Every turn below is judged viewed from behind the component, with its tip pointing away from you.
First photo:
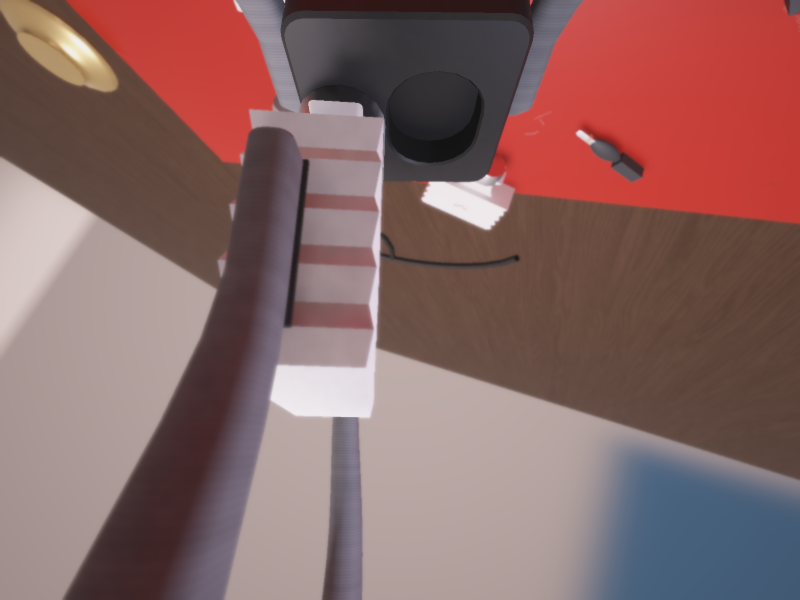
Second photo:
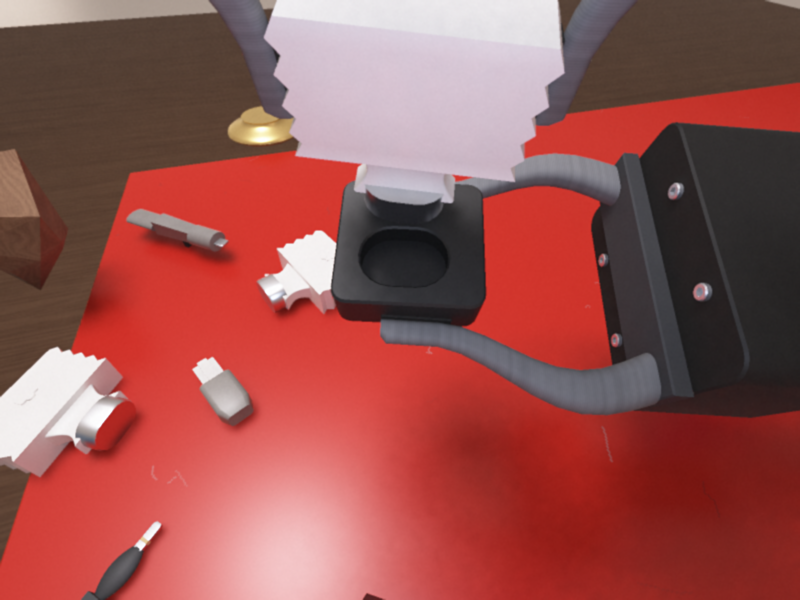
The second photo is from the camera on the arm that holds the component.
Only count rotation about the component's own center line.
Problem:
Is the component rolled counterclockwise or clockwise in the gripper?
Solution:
Clockwise
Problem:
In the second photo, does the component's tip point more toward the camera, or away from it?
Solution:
Away
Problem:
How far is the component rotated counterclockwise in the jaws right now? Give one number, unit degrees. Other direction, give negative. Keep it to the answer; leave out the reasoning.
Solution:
-4
